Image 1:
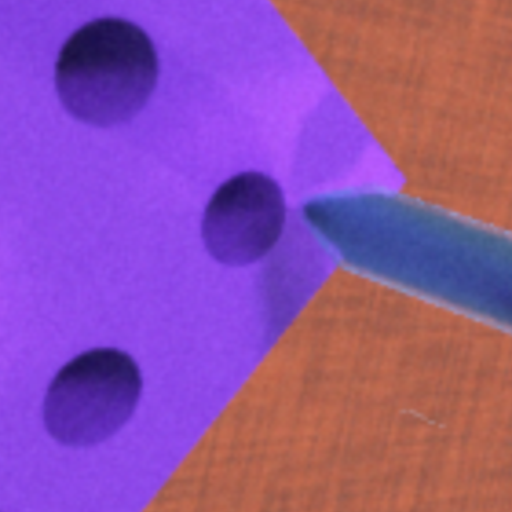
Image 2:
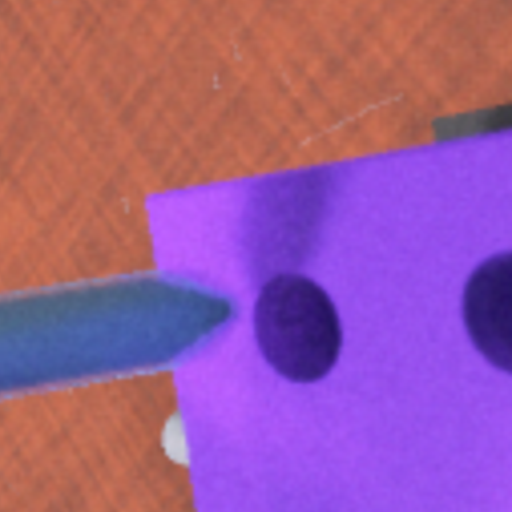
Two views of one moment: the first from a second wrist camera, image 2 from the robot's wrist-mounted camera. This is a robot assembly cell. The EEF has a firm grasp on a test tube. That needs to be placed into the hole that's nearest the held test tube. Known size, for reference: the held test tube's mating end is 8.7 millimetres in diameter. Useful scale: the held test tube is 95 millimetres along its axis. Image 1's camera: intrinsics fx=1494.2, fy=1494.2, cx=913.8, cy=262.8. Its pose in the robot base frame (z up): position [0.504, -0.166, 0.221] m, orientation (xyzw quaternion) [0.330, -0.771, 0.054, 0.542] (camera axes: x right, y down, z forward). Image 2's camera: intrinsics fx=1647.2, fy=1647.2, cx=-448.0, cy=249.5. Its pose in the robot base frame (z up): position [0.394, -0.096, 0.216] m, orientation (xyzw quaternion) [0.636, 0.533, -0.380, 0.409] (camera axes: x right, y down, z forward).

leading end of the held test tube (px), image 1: [305, 206]
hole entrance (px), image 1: [245, 219]
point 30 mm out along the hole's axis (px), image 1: [479, 308]
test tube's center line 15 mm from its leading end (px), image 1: [418, 248]
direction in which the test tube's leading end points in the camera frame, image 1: [-0.87, -0.27, 0.41]
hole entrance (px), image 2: [296, 328]
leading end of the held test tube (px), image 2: [230, 307]
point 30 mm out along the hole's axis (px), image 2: [13, 378]
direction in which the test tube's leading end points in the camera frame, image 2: [0.92, -0.12, 0.38]
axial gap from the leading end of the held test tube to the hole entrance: 2.6 mm
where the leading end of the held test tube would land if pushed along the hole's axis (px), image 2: [253, 304]
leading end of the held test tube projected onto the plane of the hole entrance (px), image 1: [286, 200]
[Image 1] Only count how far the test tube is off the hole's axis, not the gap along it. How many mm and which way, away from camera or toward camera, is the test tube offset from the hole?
3.9 mm away from the camera.
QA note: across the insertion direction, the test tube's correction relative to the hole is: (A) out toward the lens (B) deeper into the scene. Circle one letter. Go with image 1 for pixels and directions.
A
